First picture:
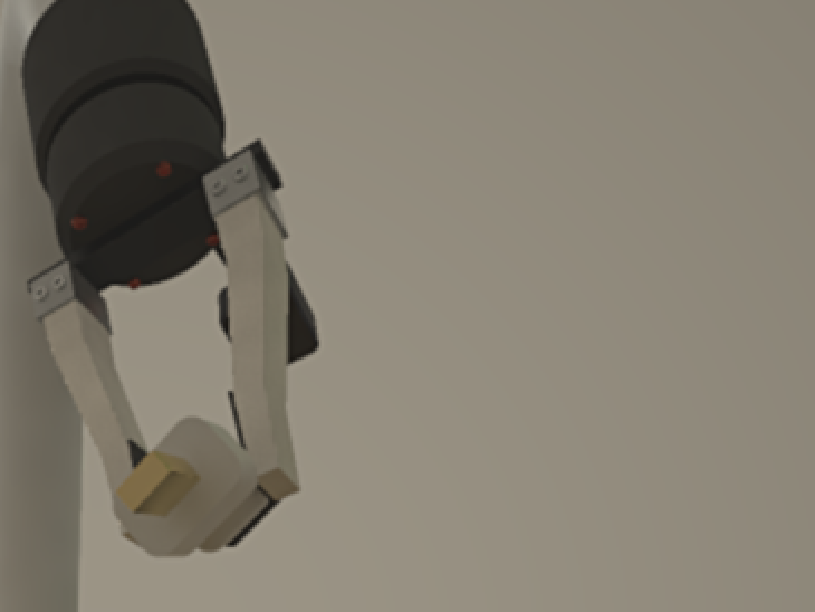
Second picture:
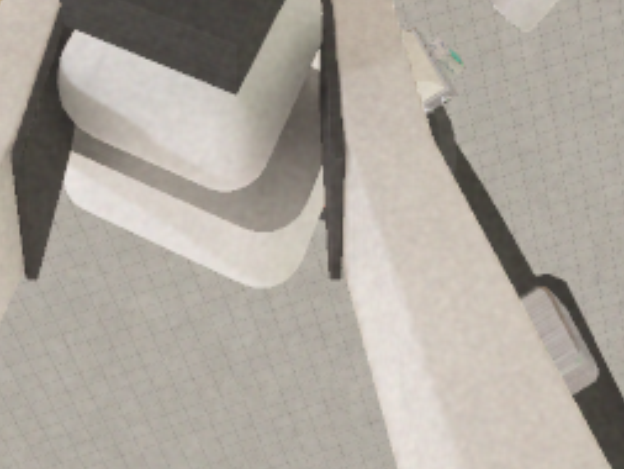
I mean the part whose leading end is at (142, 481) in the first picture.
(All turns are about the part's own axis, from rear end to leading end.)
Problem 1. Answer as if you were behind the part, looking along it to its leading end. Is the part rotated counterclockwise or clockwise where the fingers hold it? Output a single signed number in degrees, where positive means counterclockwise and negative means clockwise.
-23

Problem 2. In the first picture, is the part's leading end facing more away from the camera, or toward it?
toward
